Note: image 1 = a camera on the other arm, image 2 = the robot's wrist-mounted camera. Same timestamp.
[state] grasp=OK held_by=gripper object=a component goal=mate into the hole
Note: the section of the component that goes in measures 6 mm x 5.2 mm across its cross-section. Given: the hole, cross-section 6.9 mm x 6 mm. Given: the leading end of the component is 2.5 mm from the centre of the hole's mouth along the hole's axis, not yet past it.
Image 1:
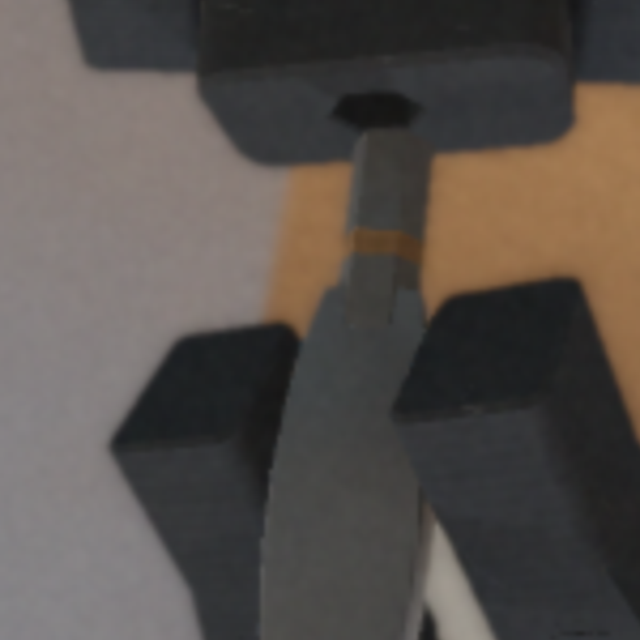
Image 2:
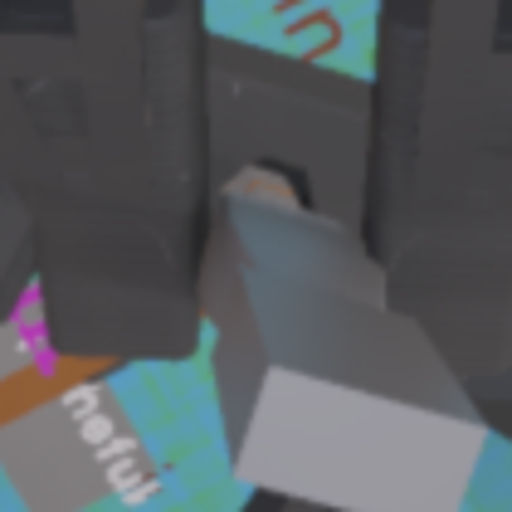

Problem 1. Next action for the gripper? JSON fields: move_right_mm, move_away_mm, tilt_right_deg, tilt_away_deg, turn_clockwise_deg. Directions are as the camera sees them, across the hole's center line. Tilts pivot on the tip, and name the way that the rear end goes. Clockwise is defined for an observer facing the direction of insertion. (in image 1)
{"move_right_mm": -1.3, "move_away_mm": 0.2, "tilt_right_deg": 6, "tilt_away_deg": -4, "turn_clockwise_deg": -1}
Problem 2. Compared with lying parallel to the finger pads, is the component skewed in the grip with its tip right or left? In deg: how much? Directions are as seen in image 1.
7° right
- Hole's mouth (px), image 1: (377, 113)
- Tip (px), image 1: (394, 143)
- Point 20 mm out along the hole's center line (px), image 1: (374, 379)
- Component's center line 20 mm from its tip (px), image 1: (364, 417)
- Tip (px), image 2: (255, 200)
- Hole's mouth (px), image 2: (271, 199)
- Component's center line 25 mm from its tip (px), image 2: (284, 269)
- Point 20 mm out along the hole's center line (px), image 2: (262, 255)
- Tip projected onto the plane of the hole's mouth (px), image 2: (256, 194)
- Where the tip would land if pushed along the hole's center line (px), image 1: (394, 112)
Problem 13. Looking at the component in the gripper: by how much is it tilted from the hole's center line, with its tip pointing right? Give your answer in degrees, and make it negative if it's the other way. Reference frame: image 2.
-7
